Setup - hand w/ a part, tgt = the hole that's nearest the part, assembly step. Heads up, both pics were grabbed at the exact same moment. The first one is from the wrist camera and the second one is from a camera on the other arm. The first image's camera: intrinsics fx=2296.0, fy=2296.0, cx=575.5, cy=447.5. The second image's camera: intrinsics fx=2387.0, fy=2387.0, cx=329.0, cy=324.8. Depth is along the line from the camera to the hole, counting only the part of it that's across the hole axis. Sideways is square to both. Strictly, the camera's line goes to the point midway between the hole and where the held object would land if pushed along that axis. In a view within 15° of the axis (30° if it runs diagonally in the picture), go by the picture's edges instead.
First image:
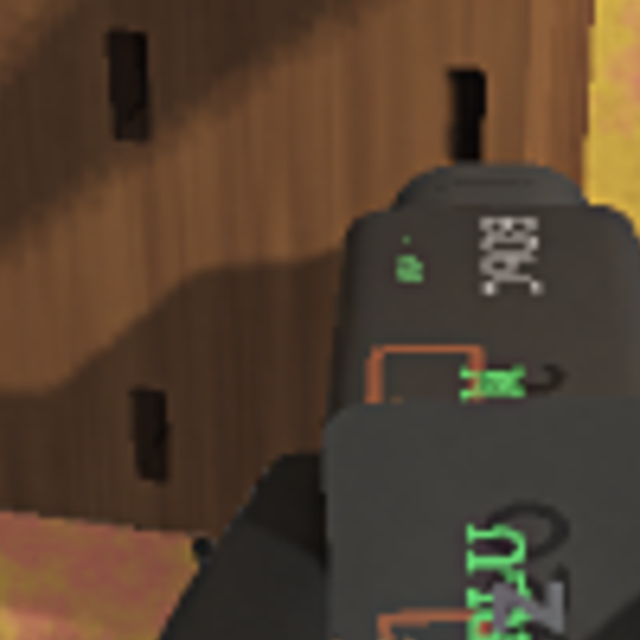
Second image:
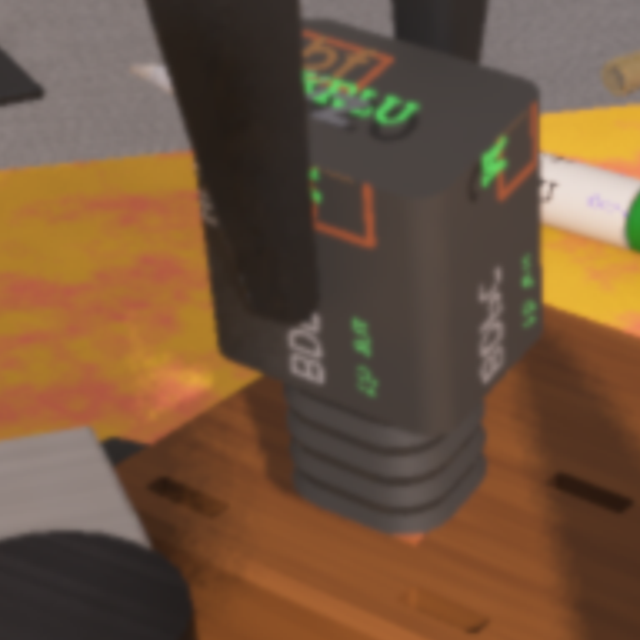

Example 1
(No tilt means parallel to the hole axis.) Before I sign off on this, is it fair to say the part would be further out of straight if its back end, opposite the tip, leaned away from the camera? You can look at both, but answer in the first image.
No
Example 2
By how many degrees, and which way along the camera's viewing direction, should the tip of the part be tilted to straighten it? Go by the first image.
6° toward the camera
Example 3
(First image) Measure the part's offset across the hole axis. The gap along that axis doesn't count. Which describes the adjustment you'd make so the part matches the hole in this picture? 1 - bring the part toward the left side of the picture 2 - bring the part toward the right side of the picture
1
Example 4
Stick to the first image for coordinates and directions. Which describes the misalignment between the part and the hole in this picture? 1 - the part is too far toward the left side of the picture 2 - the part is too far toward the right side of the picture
2
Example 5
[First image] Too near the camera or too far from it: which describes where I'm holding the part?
Too far from it.
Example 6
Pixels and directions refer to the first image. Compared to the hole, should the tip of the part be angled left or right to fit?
Right.
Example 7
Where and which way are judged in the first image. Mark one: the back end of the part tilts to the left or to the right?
right
